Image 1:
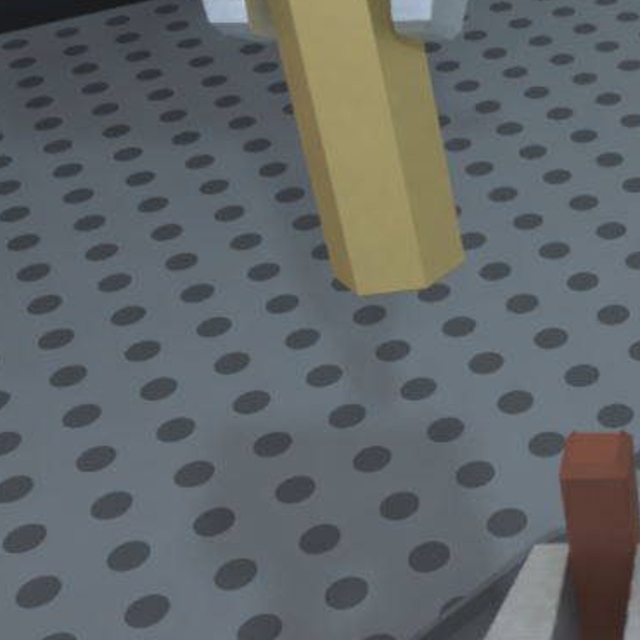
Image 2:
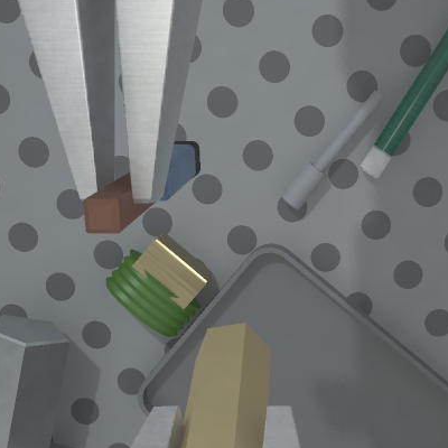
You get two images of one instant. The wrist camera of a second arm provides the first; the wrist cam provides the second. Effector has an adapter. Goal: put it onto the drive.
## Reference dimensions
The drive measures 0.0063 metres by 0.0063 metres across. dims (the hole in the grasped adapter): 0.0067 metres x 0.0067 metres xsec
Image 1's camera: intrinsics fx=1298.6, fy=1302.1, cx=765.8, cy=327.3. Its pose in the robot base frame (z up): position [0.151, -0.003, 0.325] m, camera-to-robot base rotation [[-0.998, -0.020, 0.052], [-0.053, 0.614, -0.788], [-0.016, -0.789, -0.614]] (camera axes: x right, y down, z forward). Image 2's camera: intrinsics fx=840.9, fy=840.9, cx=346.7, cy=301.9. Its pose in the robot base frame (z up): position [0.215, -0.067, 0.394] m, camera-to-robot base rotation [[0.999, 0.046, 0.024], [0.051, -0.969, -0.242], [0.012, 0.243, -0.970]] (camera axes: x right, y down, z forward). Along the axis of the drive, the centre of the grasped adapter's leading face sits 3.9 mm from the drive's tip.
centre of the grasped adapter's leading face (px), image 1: [400, 270]
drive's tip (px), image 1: [595, 446]
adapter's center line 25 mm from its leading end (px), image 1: [350, 40]
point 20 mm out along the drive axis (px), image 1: [574, 265]
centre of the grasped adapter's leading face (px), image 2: [233, 353]
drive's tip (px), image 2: [100, 217]
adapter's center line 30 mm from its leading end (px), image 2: [222, 447]
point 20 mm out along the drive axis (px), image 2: [66, 241]
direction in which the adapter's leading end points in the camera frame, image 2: [-0.07, -0.42, 0.90]
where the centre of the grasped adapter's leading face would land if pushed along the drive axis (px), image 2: [235, 346]
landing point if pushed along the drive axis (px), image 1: [406, 301]

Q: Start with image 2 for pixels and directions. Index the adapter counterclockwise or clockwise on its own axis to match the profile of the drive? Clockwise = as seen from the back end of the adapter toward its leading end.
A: counterclockwise

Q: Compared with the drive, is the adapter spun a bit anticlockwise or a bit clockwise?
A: clockwise

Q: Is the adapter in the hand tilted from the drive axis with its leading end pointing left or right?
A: left

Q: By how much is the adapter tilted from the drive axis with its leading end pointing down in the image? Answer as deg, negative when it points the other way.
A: -8

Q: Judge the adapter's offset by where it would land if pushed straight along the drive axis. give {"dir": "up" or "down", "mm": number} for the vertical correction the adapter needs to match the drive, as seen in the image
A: {"dir": "up", "mm": 25}

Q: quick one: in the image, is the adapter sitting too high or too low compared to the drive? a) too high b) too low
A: b

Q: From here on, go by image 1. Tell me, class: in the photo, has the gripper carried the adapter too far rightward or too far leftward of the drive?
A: It has carried it too far leftward.

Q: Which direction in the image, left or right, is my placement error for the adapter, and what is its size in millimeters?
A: Left, 16 mm

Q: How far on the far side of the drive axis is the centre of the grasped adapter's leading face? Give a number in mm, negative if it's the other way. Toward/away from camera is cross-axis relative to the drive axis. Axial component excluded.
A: 30

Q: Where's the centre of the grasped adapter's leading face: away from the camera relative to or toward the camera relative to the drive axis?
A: away
